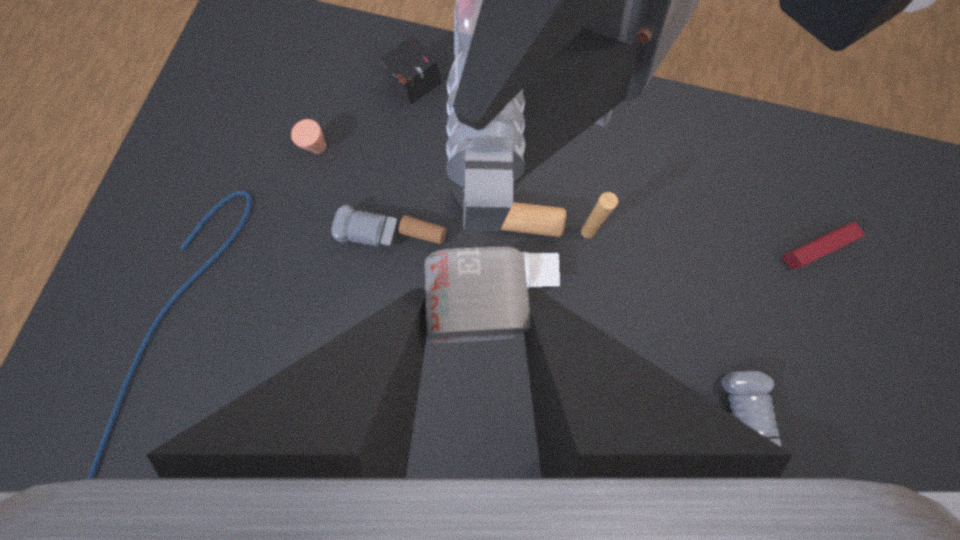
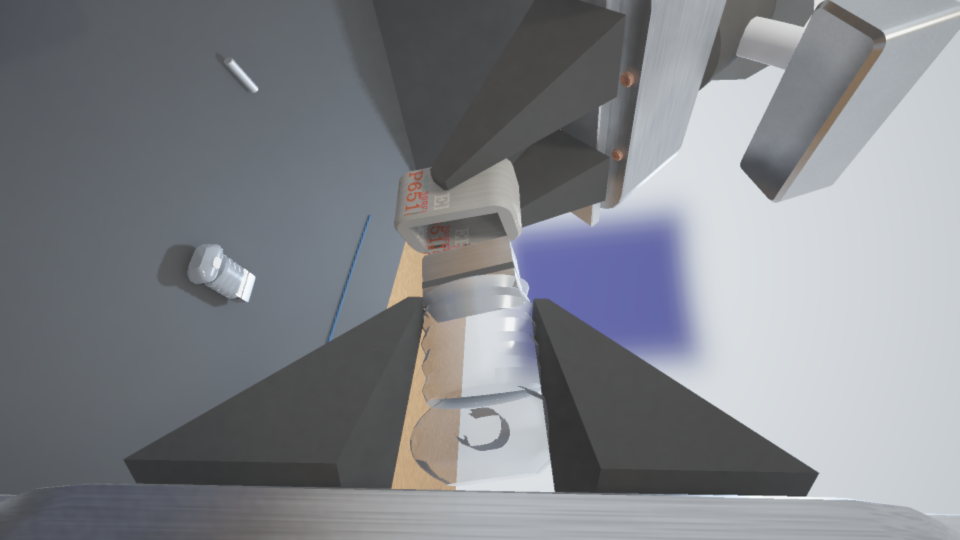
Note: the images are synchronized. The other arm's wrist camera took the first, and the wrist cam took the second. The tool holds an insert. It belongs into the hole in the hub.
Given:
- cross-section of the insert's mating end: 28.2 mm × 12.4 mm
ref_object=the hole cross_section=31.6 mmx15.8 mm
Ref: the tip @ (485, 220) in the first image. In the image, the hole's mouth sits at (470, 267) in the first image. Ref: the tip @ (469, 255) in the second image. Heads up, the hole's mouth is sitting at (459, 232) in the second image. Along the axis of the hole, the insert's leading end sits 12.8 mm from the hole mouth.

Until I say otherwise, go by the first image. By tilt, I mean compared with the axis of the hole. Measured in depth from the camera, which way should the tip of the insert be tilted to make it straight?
Toward the camera
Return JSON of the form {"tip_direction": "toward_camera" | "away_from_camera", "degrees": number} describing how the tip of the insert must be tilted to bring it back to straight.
{"tip_direction": "toward_camera", "degrees": 6}
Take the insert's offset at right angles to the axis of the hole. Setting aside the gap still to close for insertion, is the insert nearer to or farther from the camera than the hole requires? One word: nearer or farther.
nearer
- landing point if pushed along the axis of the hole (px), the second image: (470, 223)
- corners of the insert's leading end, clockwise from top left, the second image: (424, 255), (506, 235), (513, 256), (437, 273)
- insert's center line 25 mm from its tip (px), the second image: (477, 326)
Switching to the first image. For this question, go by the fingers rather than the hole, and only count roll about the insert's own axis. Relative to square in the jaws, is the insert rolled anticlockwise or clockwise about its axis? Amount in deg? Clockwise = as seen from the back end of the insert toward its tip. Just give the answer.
15 degrees anticlockwise
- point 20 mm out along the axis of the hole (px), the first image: (467, 205)
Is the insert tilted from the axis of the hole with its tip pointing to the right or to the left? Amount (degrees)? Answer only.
4 degrees left
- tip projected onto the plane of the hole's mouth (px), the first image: (488, 262)
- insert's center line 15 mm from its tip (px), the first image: (485, 171)
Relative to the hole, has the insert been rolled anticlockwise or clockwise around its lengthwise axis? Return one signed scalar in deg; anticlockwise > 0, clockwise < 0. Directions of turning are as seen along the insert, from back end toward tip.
-1
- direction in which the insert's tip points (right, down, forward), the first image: [0.00, 0.99, -0.13]
